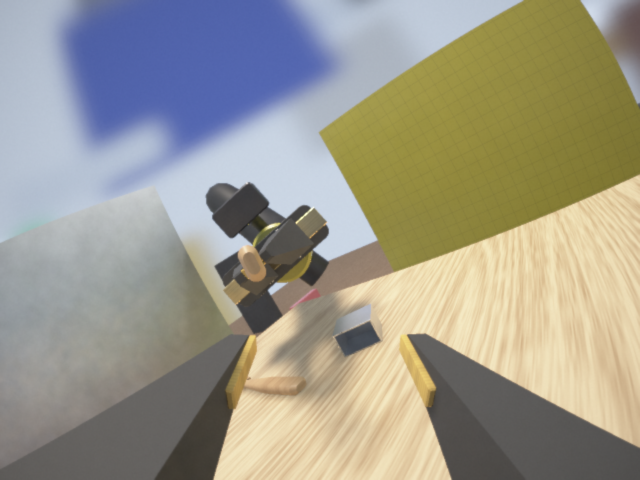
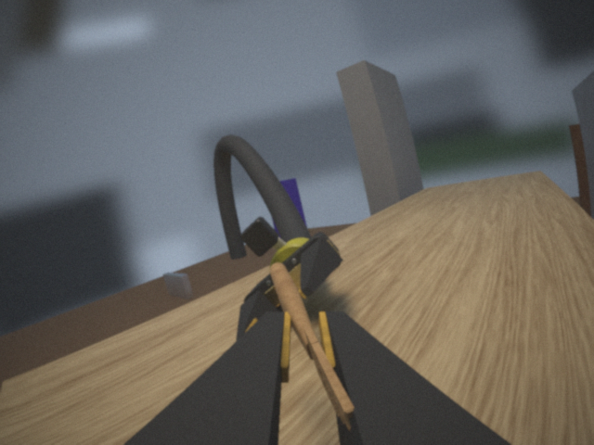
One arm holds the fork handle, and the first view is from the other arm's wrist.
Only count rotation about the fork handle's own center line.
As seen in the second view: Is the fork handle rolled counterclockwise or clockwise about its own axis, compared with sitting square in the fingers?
counterclockwise

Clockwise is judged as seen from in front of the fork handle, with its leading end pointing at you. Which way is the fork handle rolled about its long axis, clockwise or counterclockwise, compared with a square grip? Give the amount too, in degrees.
clockwise, 16 degrees

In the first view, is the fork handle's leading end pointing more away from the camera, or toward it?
toward
